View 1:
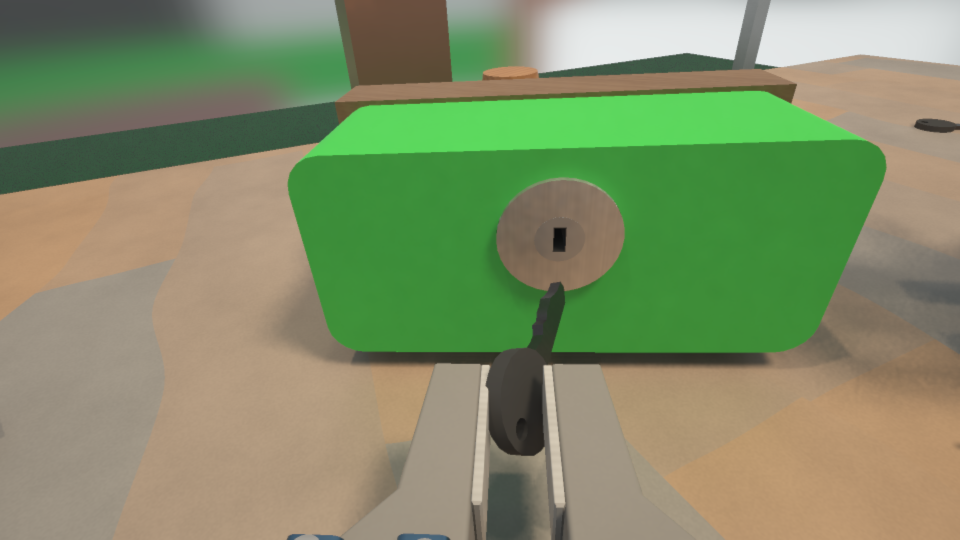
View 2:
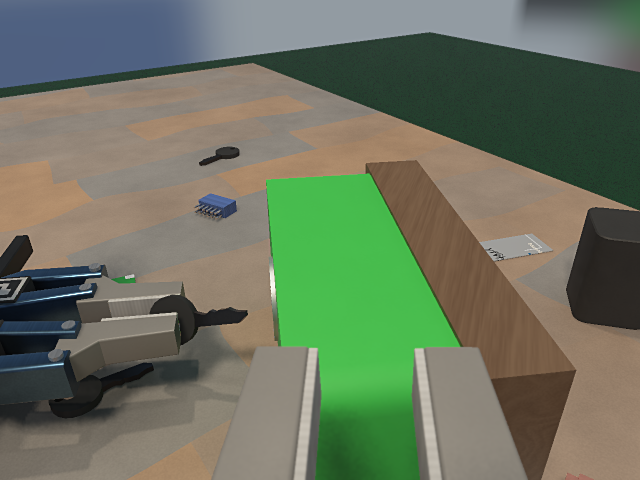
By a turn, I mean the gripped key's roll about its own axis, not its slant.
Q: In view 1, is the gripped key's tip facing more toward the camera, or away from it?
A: away

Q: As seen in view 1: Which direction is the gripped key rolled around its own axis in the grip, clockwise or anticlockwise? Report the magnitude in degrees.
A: anticlockwise, 29°
